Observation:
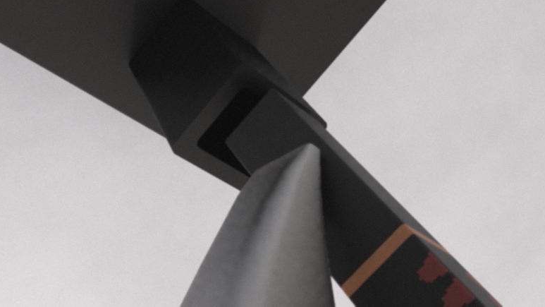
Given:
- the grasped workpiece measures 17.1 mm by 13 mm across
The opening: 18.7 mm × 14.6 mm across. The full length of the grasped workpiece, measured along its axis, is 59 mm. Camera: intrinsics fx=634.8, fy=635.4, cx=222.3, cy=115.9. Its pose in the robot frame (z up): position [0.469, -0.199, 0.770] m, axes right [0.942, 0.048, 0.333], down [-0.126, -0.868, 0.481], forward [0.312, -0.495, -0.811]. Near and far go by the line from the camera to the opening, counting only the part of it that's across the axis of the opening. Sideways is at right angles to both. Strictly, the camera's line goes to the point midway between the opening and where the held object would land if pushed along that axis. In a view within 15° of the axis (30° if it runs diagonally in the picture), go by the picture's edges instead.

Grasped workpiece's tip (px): [271, 129]
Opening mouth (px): [252, 137]
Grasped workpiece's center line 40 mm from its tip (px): [415, 289]
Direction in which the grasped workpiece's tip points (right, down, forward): [-0.47, -0.57, 0.68]
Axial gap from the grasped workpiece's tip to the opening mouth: 2.7 mm
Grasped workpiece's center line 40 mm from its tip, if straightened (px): [387, 275]
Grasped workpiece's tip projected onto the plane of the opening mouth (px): [265, 122]
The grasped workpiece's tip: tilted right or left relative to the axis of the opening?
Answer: Left
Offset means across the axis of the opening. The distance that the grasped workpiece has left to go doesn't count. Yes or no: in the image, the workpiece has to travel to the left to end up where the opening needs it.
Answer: Yes
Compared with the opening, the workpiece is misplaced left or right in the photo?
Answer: Right
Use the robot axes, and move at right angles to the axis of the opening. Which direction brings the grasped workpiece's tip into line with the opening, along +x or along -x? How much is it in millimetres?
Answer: -x, 2.5 mm
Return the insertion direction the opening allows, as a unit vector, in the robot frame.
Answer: [0.00, 0.00, -1.00]
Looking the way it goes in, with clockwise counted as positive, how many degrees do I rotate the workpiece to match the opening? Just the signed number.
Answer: -2
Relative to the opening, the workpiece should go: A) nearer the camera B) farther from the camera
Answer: B
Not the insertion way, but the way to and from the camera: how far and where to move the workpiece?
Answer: 1.0 mm farther from the camera
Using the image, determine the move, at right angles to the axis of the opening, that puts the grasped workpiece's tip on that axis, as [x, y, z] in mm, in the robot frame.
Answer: [-2.5, -2.9, 0.0]
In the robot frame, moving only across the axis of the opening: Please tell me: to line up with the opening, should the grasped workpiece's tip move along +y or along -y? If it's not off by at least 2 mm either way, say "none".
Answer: -y
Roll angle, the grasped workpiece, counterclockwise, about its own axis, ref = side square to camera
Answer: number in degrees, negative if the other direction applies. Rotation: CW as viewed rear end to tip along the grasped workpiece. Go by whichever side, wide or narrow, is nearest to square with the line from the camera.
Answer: 10
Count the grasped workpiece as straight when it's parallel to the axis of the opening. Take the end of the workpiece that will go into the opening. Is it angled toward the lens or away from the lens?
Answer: Toward the lens
